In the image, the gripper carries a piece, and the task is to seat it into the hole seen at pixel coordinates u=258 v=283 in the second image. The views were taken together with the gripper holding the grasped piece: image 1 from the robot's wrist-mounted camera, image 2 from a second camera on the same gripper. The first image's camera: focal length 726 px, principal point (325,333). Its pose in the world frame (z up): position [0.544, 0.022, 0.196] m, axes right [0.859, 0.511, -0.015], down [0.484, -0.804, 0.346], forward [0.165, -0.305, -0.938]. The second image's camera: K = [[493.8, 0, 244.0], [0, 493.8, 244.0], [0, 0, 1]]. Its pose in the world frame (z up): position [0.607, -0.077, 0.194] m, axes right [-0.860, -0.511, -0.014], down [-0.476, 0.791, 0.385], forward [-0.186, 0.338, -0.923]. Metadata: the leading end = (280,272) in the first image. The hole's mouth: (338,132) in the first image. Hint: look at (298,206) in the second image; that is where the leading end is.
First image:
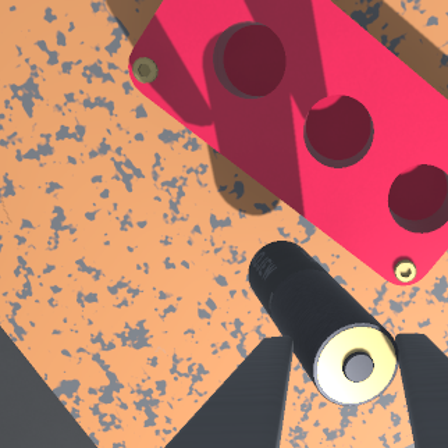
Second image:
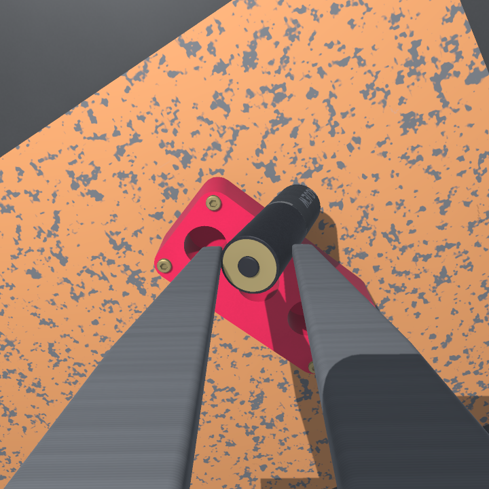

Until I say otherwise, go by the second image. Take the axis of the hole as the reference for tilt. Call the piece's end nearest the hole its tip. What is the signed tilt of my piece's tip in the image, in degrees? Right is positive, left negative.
17°
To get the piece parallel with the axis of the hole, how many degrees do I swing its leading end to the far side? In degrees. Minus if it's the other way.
-4
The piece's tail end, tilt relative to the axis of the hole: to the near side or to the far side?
near side
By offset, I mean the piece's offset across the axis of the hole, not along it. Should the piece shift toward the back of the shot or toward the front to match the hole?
Toward the back
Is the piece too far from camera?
No
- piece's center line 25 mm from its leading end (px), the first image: (304,301)
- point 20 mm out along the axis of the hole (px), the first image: (338,139)
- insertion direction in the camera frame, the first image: [0.02, -0.35, 0.94]
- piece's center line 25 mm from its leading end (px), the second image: (283,224)
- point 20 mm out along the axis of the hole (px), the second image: (258,305)
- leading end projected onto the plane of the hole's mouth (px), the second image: (297,203)
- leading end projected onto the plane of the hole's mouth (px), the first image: (281,268)
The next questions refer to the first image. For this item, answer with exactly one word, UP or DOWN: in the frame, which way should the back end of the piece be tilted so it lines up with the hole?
UP
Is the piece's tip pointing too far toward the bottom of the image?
No
